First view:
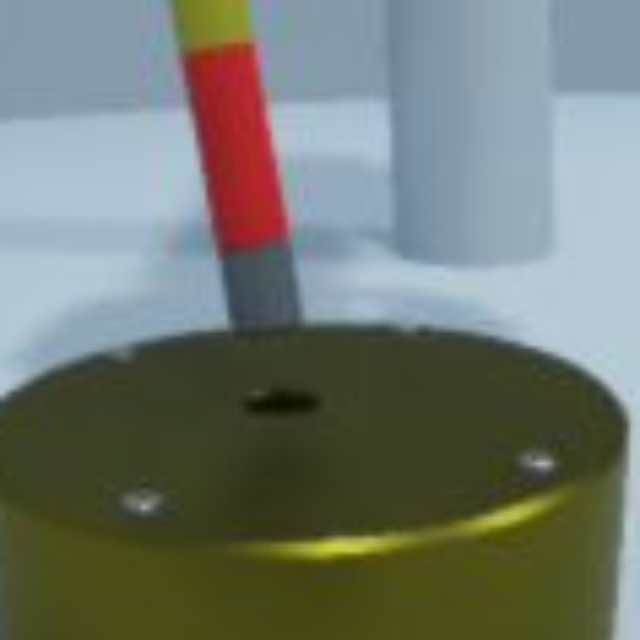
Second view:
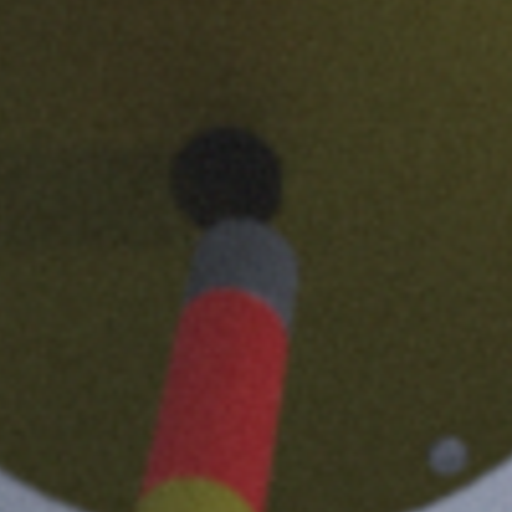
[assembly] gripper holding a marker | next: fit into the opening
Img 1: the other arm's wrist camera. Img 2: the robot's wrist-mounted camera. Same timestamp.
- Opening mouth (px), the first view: [282, 401]
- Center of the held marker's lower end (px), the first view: [268, 329]
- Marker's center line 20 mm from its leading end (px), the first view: [245, 202]
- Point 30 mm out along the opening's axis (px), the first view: [273, 215]
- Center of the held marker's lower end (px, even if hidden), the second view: [246, 264]
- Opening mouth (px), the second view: [228, 187]
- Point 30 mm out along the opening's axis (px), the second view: [244, 329]
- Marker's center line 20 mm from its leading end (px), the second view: [226, 374]
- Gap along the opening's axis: 12.5 mm
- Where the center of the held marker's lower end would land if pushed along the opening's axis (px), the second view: [239, 208]
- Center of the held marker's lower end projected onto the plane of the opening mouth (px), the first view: [271, 406]
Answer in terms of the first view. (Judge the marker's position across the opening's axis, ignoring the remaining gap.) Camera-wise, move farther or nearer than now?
Farther
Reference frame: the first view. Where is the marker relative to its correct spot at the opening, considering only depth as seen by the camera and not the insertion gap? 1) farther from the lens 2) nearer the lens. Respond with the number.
2
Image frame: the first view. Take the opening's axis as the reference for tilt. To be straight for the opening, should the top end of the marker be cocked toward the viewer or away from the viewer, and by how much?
Toward the viewer, 7°
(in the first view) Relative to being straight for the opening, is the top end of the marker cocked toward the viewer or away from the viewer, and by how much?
Away from the viewer, 7°
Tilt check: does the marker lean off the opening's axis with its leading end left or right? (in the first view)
Right
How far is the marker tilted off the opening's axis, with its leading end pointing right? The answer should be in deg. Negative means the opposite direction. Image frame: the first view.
7
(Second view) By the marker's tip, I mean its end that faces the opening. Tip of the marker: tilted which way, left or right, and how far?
10° to the right
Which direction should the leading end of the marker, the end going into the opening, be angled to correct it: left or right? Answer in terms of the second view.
left
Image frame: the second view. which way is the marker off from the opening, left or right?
right
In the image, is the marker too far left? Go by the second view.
No
